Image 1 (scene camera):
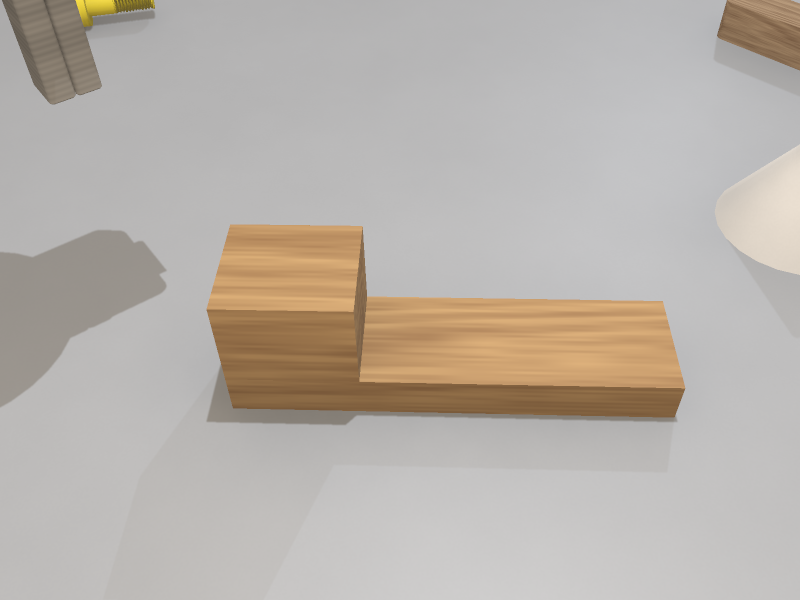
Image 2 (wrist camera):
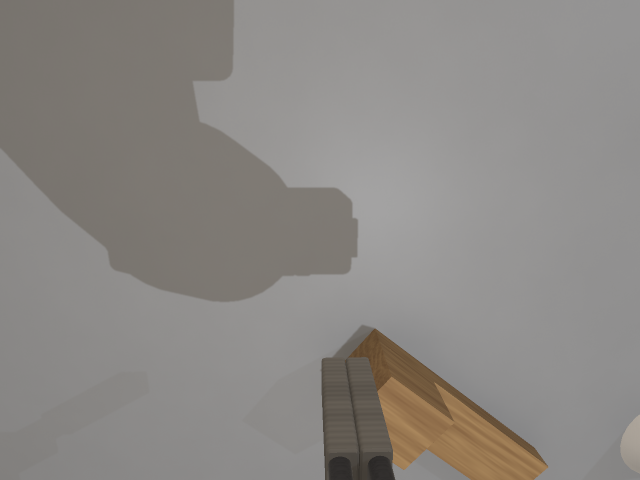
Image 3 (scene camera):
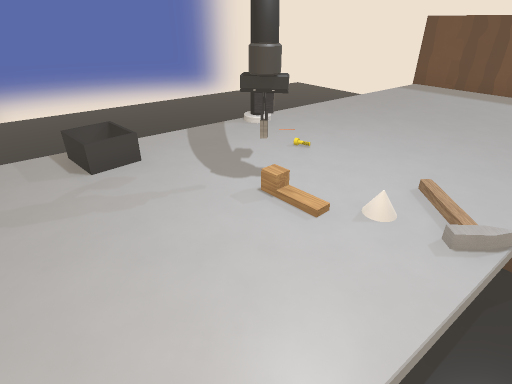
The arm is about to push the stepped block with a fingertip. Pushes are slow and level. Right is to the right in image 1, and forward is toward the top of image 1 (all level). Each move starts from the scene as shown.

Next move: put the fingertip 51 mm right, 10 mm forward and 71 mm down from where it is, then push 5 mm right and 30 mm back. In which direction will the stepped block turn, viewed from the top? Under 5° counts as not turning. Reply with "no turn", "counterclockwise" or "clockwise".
counterclockwise

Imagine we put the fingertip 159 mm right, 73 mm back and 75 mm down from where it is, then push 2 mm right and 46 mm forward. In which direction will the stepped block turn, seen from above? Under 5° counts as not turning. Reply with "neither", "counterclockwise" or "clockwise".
counterclockwise

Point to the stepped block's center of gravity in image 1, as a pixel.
[393, 334]

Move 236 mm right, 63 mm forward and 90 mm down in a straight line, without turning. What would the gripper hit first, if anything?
The cone

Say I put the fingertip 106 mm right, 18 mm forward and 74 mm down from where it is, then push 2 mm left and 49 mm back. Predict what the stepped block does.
It slides, and turns clockwise by about 25° (seen from above).

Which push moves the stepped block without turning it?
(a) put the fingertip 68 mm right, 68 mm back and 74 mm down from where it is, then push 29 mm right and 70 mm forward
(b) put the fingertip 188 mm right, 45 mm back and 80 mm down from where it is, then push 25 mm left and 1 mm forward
(b)
